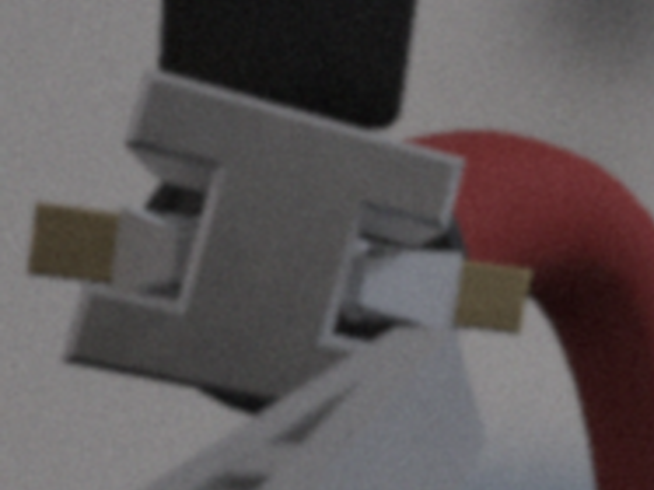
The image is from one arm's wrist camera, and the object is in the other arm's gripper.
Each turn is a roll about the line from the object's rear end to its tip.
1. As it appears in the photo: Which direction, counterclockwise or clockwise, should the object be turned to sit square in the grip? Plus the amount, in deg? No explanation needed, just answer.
counterclockwise, 7°
